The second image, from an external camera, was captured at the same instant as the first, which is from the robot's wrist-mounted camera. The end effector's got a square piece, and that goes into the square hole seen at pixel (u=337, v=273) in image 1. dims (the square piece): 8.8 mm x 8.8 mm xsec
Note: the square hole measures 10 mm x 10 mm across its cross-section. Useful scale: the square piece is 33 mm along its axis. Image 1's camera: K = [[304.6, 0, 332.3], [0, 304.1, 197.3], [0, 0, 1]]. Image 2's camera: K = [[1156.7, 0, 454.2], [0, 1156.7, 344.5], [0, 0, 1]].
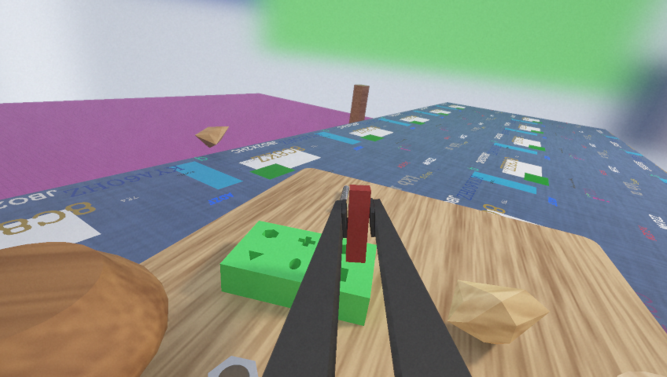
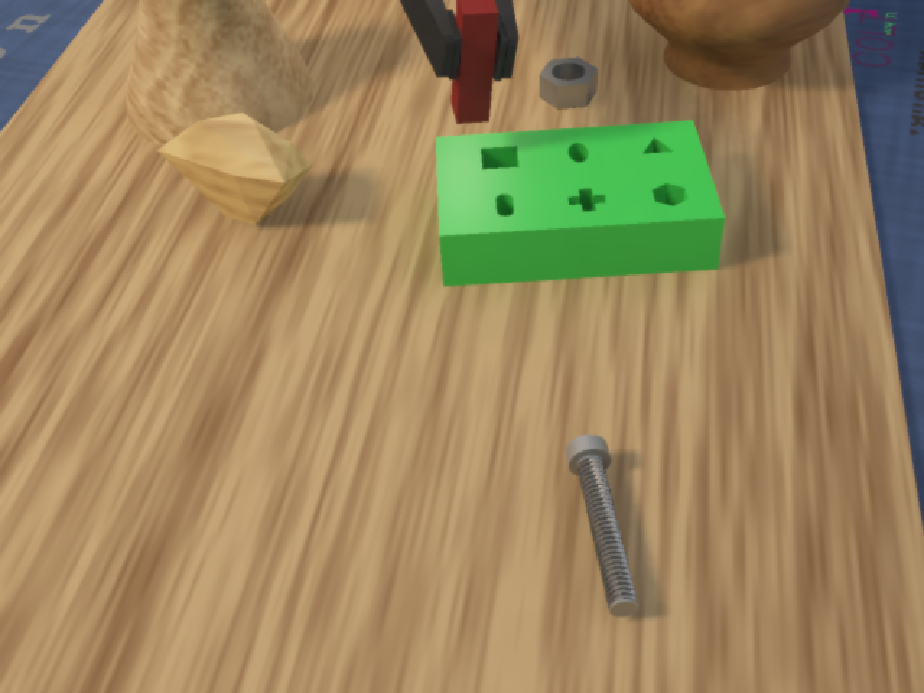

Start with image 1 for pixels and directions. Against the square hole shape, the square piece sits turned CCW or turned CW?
CCW
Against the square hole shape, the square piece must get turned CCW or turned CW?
CW
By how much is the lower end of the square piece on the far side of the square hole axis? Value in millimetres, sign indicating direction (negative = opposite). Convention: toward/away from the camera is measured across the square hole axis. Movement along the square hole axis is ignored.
-3
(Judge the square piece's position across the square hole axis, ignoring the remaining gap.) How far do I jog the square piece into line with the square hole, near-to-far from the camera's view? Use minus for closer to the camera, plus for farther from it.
+3 mm
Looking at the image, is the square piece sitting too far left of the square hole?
No
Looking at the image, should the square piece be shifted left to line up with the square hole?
Yes
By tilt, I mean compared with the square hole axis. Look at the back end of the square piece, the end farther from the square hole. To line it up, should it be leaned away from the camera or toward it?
Toward it
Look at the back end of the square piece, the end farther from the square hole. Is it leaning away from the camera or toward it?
Away
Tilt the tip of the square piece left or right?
Left
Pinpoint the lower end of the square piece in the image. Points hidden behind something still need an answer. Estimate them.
(355, 257)
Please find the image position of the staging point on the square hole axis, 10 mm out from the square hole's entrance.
(339, 256)
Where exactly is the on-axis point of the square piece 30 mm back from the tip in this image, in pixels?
(359, 195)
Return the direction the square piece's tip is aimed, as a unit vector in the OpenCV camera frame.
[-0.04, 0.95, 0.31]
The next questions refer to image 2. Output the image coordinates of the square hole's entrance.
(499, 157)
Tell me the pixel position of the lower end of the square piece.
(470, 112)
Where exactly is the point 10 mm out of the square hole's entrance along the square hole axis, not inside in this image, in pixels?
(498, 126)
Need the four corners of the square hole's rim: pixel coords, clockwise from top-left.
(480, 148), (516, 146), (519, 167), (482, 169)
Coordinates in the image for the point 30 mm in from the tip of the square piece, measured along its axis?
(476, 15)
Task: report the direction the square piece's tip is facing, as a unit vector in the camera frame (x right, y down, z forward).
[-0.05, 0.65, 0.76]
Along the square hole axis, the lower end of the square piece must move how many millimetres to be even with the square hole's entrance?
13 mm
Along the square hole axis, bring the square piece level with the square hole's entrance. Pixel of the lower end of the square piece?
(472, 153)
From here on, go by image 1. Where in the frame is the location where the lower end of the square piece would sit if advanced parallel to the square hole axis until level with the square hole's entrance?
(351, 280)
